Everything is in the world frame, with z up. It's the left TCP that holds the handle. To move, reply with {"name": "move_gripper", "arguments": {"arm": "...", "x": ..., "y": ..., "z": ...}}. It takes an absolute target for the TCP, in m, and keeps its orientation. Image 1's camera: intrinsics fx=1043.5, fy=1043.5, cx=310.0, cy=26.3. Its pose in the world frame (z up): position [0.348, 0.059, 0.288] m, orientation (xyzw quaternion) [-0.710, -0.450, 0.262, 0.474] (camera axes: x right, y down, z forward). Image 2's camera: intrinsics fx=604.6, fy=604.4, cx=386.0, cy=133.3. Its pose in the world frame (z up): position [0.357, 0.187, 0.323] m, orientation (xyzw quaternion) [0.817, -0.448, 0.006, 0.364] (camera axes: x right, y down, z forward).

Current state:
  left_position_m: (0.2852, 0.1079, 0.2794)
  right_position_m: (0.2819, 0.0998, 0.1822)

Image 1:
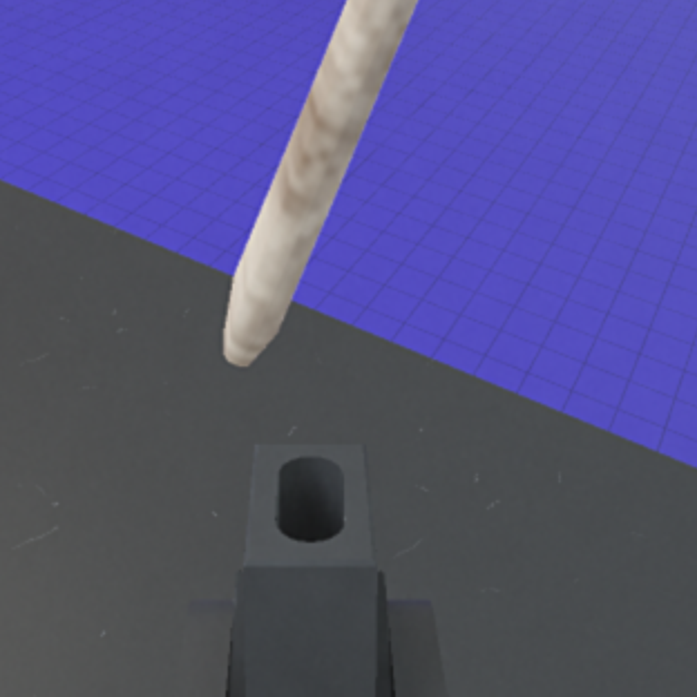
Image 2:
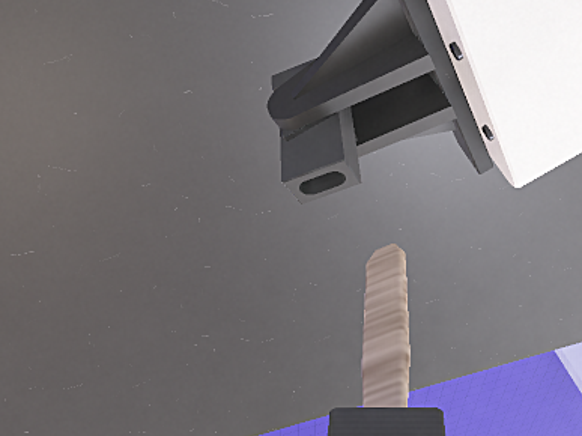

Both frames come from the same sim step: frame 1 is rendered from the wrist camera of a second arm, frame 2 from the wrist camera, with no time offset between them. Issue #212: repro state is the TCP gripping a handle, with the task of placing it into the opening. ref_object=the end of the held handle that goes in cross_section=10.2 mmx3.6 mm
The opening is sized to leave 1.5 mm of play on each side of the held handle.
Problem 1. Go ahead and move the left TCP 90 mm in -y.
{"name": "move_gripper", "arguments": {"arm": "left", "x": 0.2852, "y": 0.0179, "z": 0.2794}}
